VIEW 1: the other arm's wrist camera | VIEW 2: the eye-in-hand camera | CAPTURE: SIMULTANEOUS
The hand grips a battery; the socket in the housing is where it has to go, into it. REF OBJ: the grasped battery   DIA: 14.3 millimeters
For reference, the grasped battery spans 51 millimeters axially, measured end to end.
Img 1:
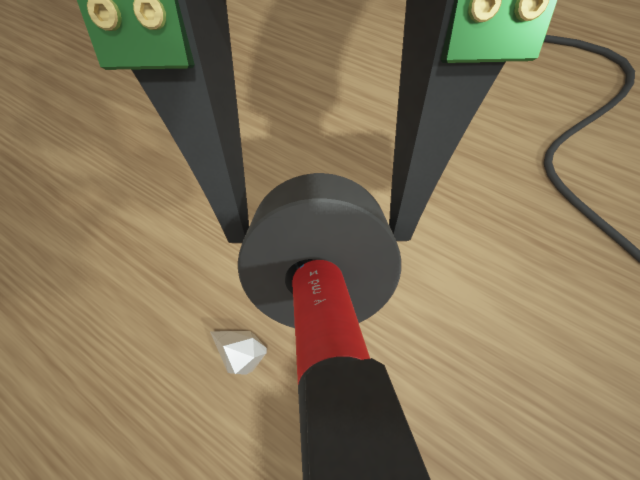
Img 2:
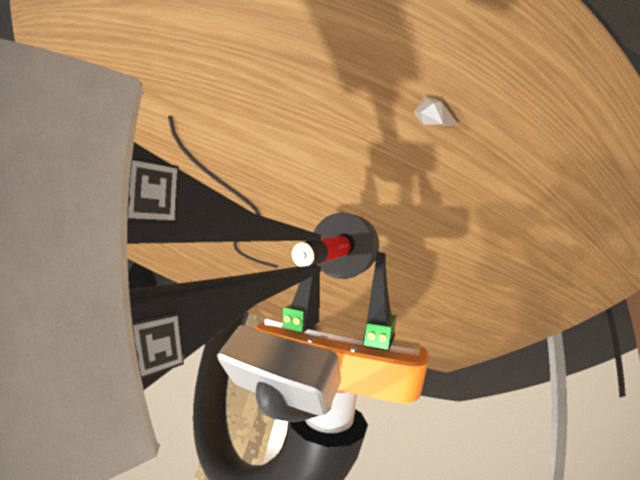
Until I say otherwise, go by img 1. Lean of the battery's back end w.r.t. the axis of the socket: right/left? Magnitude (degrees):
Right, 6.0°
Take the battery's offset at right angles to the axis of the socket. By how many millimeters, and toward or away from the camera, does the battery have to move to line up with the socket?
1.6 mm away from the camera.
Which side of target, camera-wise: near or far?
Near.
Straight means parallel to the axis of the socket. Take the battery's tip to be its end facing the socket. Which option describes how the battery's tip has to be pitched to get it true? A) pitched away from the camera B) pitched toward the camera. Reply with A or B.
B
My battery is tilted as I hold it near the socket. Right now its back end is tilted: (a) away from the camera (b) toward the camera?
b
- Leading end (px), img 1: (317, 281)
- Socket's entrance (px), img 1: (310, 280)
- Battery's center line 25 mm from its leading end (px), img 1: (330, 349)
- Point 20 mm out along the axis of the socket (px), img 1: (309, 334)
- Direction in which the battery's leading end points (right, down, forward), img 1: [-0.10, -0.45, 0.89]
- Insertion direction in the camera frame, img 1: [0.01, -0.51, 0.86]
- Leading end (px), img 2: (340, 246)
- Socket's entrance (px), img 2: (344, 244)
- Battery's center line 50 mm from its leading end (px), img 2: (302, 255)
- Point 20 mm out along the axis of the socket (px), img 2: (335, 245)
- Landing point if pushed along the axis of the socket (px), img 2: (341, 245)
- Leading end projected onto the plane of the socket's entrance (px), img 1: (317, 276)
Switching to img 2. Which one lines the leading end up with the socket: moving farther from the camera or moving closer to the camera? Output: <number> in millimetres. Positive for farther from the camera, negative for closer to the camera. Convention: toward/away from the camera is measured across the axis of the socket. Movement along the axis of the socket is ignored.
-2.3
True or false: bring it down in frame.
False
